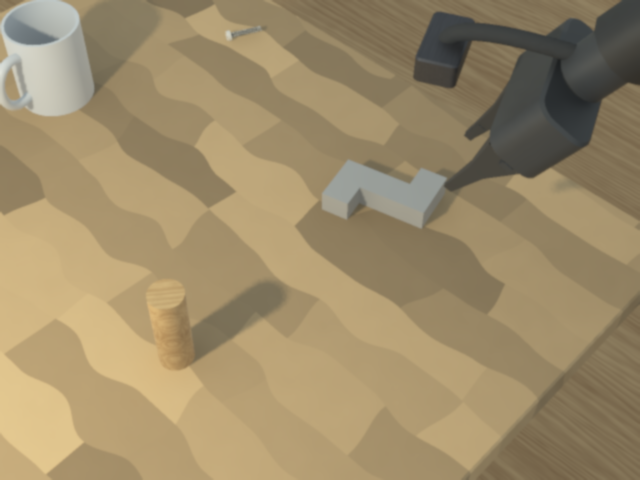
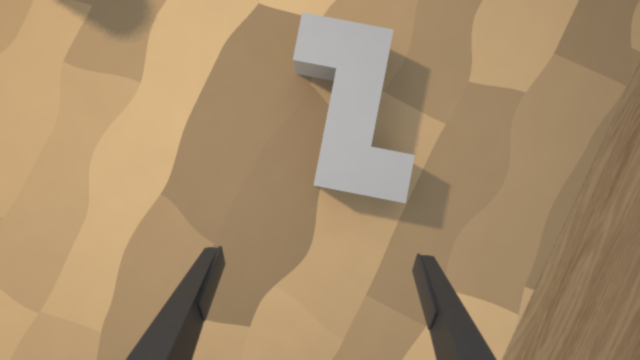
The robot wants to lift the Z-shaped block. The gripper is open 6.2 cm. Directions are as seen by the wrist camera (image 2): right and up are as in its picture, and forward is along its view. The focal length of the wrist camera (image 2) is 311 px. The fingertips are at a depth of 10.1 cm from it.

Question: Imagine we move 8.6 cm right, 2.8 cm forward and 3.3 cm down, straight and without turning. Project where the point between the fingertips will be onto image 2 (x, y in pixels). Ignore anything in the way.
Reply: [527, 322]

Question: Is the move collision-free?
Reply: Yes
